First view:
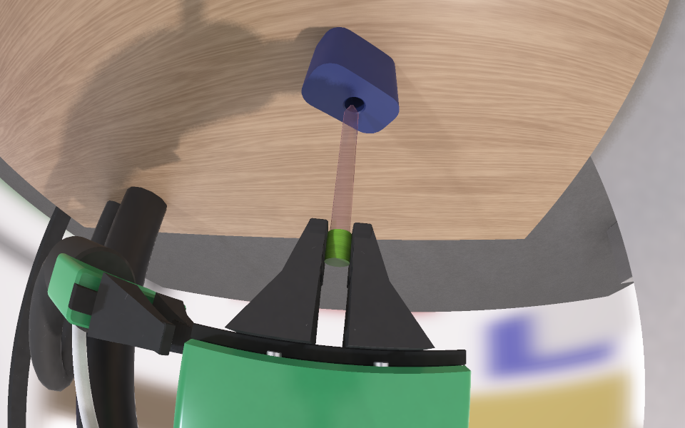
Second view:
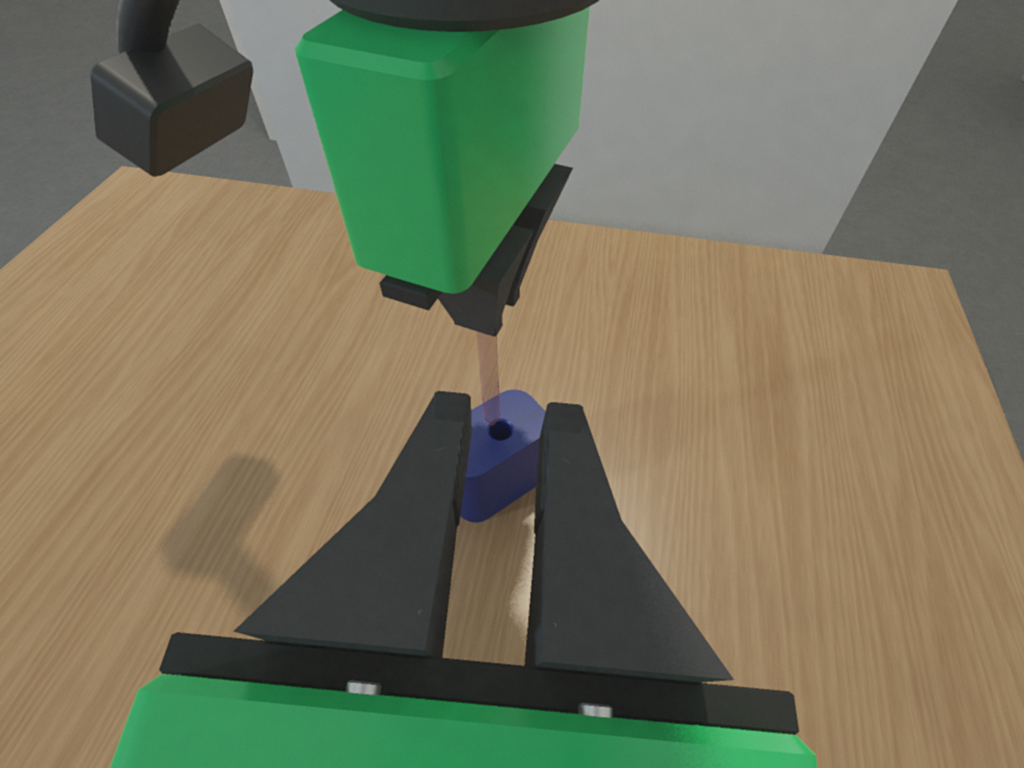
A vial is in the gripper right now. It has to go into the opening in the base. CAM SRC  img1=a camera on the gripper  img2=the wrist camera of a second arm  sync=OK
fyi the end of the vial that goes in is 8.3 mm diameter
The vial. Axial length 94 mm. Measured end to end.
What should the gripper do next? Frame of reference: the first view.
Shift the vial 1.3 mm right and 3.7 mm away from the camera. Then push it straight in.
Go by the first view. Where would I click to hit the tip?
x=352, y=106
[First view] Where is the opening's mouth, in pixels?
x=354, y=105
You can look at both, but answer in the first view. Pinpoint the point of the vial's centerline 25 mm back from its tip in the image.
x=349, y=135
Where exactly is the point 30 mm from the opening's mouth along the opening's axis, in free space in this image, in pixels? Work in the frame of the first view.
x=351, y=140
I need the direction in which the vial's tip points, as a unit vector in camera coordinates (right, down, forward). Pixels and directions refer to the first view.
[0.08, -0.86, 0.50]
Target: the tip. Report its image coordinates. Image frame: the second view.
x=492, y=423
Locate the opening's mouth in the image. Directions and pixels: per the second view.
x=500, y=429
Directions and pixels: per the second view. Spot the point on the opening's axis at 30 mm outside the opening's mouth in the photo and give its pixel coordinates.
x=499, y=394
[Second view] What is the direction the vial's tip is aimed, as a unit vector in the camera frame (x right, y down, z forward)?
[0.01, 0.62, 0.79]
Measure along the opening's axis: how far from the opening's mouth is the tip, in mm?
5.1 mm
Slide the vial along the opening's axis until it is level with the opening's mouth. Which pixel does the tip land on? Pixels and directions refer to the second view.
x=492, y=429
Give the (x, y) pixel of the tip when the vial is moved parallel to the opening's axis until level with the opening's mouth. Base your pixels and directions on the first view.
x=352, y=100
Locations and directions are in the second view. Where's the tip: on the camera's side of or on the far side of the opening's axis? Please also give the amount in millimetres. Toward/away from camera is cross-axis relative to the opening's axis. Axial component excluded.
0.4 mm to the far side
